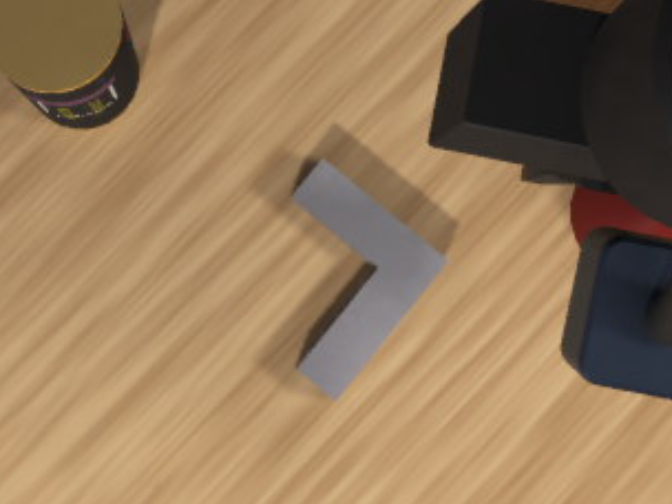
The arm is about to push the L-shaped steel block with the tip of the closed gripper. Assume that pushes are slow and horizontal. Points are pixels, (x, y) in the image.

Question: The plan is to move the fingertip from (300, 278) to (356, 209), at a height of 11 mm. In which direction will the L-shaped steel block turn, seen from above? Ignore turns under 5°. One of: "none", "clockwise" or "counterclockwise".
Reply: clockwise
